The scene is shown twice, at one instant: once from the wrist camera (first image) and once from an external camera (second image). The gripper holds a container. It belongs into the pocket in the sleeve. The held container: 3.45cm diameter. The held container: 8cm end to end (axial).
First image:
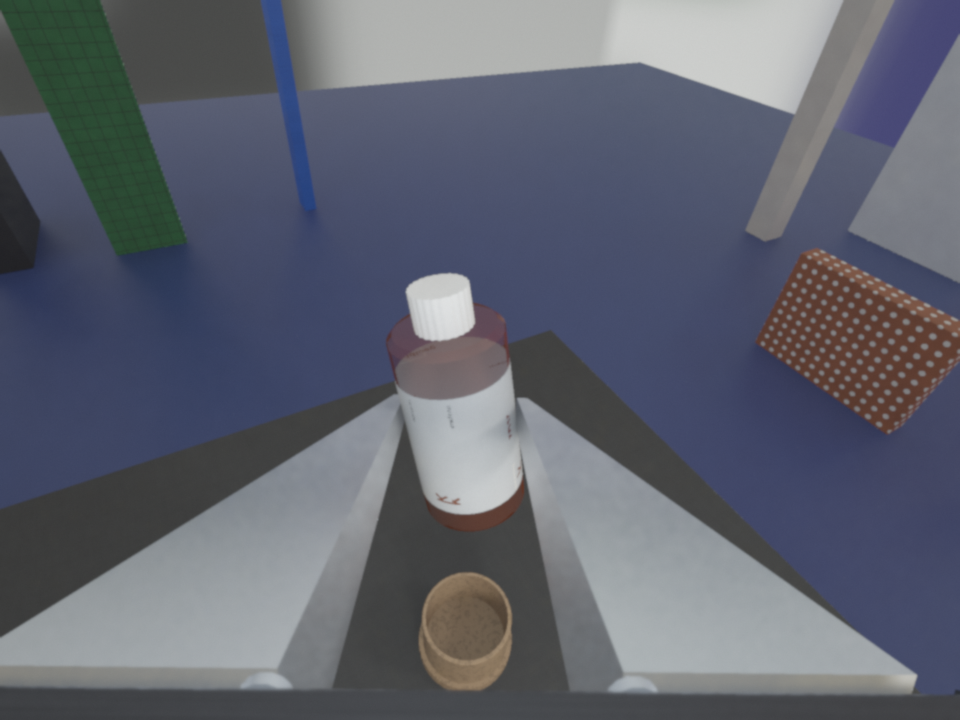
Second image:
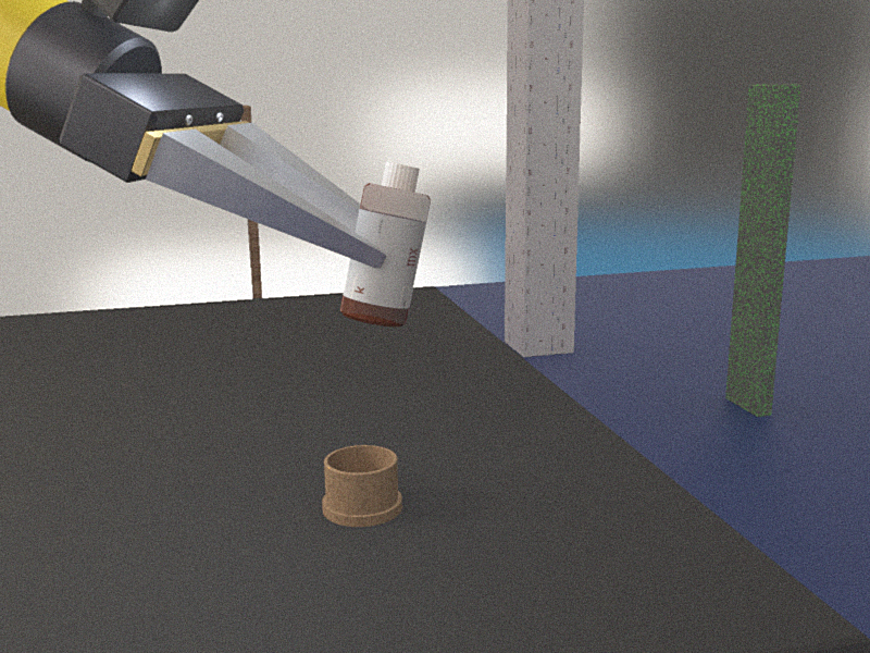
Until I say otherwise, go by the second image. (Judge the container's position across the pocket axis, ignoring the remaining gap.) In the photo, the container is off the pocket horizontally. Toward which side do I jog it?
The left side
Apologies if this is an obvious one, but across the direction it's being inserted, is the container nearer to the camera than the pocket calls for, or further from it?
nearer
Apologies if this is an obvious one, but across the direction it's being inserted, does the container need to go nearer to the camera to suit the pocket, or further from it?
further
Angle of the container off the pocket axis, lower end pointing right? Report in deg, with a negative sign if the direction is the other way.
-13
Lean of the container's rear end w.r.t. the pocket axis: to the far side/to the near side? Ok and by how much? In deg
6° to the far side
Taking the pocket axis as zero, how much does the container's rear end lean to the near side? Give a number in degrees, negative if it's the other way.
-6
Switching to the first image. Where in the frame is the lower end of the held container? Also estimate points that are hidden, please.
(475, 495)
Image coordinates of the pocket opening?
(467, 615)
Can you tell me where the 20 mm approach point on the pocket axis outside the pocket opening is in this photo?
(468, 595)
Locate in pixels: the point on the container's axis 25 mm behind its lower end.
(465, 441)
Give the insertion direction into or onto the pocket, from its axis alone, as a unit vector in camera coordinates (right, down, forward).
[-0.05, 0.75, 0.66]
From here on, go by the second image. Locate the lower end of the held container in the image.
(372, 320)
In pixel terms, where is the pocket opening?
(360, 459)
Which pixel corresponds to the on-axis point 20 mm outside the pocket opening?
(359, 424)
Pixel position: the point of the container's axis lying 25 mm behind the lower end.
(381, 272)
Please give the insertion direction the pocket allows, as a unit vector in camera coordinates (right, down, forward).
[0.01, 0.96, 0.26]
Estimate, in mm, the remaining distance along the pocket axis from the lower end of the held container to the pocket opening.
78 mm
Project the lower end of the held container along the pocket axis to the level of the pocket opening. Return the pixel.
(376, 460)
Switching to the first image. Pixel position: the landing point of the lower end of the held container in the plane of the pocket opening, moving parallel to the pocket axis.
(468, 594)
